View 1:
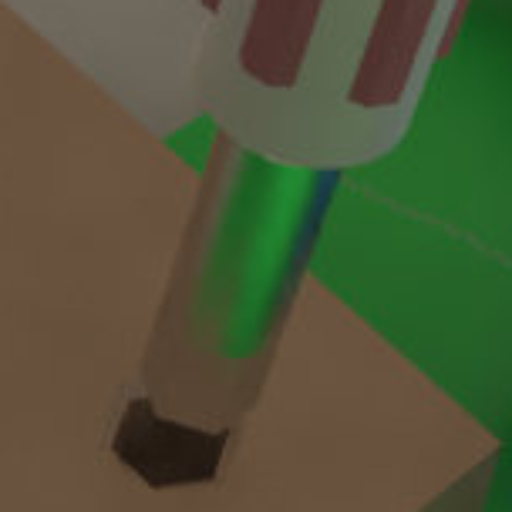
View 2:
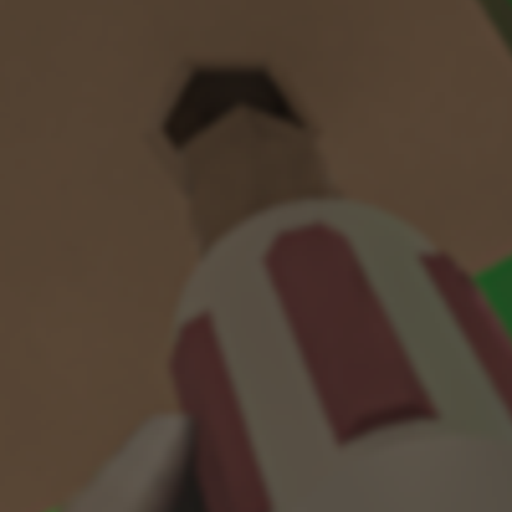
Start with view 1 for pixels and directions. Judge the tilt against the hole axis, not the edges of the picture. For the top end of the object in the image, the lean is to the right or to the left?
right
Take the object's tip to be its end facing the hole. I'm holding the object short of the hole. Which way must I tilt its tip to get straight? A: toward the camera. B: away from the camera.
B
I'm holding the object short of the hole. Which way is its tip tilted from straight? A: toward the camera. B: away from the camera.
A
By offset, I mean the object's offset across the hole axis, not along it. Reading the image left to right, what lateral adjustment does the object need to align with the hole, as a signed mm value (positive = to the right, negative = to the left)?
-1.4 mm
